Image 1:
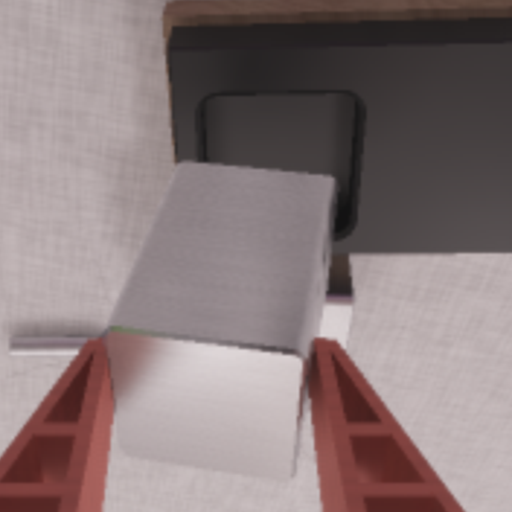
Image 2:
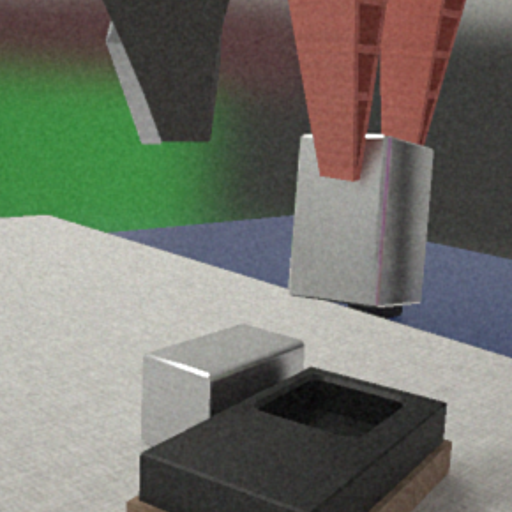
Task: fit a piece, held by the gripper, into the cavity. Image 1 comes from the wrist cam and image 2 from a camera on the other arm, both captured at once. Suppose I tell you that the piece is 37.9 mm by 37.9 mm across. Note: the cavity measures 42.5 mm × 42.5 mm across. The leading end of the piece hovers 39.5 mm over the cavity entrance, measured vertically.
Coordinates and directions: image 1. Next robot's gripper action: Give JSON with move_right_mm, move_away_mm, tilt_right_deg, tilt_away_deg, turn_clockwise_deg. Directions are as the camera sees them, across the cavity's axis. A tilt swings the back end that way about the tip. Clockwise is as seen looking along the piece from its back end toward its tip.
{"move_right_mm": 6.4, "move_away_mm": 3.3, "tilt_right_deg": 9, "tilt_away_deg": -4, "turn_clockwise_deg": -2}
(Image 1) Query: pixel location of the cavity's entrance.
(279, 171)
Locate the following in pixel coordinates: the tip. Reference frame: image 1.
(254, 235)
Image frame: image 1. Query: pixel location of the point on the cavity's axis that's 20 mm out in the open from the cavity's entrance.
(279, 207)
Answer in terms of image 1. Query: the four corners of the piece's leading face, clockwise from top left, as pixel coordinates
(178, 161), (336, 177), (322, 302), (184, 285)
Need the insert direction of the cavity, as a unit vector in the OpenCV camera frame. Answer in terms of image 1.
[0.06, -0.67, 0.74]
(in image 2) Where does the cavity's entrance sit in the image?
(332, 402)
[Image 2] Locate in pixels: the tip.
(355, 299)
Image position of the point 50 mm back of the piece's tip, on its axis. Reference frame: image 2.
(366, 165)
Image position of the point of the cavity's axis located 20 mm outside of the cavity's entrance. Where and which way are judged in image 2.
(336, 351)
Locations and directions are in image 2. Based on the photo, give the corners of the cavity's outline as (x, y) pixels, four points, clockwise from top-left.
(252, 406), (314, 374), (407, 399), (354, 437)
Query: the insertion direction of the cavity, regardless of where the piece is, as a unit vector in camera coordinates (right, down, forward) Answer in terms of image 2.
[-0.07, 0.98, 0.17]
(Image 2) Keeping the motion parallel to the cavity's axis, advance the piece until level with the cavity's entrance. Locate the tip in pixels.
(348, 399)
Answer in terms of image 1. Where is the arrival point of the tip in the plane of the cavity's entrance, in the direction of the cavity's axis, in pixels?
(256, 160)
